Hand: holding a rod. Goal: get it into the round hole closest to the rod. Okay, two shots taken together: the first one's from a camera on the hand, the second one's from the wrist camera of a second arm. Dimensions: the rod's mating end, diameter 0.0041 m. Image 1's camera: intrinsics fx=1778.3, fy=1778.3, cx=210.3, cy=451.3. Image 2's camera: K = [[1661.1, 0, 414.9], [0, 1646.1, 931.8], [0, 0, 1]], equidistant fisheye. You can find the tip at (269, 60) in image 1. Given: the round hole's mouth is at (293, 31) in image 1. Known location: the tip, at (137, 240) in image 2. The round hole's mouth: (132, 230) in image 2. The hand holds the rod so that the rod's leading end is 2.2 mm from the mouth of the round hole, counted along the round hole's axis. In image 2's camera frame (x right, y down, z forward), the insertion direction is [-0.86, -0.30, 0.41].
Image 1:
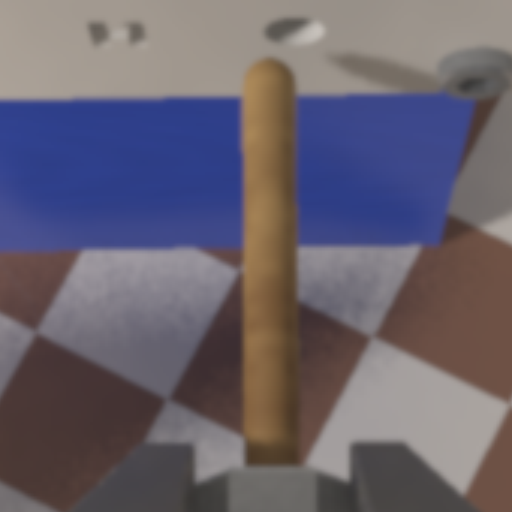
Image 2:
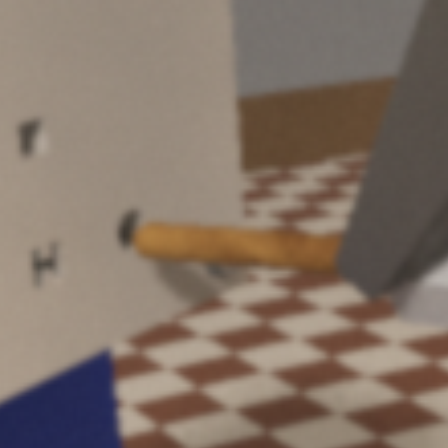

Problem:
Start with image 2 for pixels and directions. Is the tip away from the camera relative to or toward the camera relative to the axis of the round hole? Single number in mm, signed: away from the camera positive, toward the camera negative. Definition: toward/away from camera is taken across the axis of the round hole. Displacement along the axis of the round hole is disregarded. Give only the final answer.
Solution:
-1.7

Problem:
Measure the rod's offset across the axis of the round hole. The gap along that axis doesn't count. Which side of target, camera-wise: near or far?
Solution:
Near.

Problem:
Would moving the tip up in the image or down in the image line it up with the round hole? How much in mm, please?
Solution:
1.0 mm up

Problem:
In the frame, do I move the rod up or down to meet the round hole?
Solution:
up
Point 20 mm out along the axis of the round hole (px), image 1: (296, 275)
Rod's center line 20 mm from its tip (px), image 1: (271, 303)
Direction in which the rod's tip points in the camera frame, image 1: [0.00, -0.97, 0.24]
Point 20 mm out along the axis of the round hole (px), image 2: (284, 245)
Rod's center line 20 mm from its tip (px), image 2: (291, 251)
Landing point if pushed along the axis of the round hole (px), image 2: (121, 238)
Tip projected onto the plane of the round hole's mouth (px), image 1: (269, 34)

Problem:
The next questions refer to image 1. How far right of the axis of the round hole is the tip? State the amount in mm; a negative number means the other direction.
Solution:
-1.9

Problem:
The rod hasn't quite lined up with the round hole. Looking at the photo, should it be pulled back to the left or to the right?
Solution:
It should be pulled back to the right.
